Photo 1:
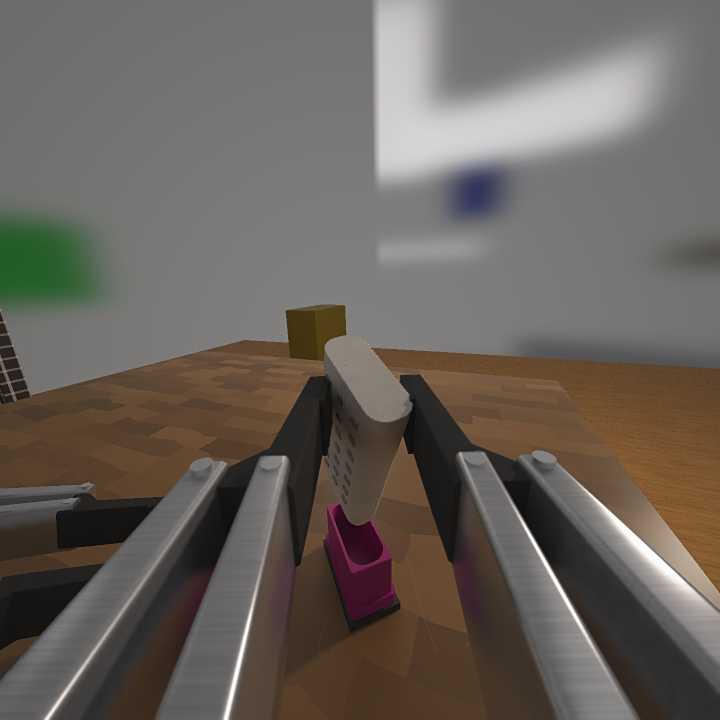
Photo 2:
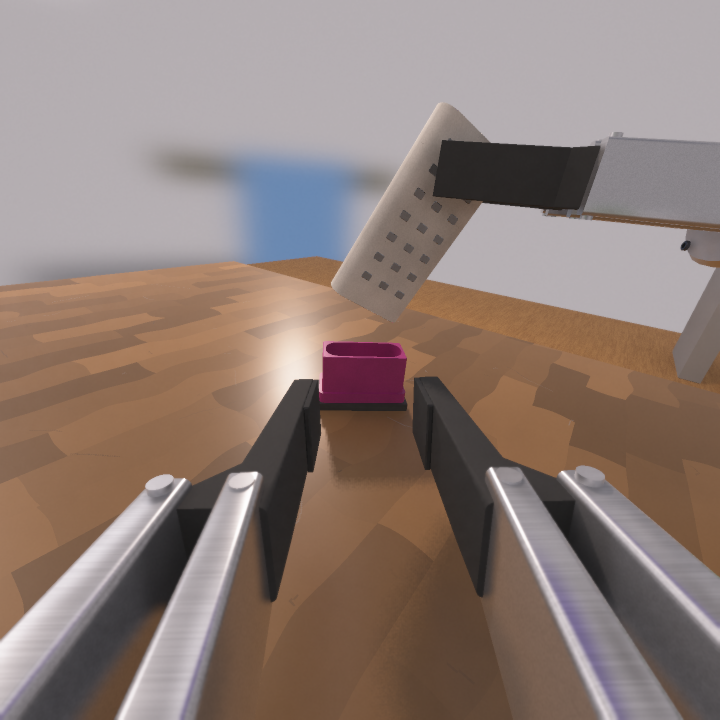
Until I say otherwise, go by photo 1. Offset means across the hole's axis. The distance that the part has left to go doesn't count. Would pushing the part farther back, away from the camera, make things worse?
Yes
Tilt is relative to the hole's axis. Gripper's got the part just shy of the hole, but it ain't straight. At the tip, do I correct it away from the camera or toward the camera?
Toward
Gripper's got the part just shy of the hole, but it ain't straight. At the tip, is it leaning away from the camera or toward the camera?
Away
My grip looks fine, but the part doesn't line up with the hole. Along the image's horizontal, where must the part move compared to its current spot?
To the right of it.
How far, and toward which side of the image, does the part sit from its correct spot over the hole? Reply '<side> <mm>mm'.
left 3.6mm
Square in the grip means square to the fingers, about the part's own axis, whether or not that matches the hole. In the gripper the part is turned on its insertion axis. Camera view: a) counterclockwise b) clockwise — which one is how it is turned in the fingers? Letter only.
a
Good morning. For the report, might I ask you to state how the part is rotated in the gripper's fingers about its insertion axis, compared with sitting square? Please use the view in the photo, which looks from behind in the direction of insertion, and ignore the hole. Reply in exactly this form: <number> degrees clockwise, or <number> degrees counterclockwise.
27 degrees counterclockwise
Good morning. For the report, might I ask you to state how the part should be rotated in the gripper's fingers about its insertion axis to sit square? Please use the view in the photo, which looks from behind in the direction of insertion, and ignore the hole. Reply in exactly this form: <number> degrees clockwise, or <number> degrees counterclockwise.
27 degrees clockwise
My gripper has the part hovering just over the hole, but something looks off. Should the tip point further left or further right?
Further right.
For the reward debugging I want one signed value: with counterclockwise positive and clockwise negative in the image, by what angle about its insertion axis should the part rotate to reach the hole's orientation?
-8°
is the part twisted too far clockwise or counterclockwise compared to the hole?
counterclockwise
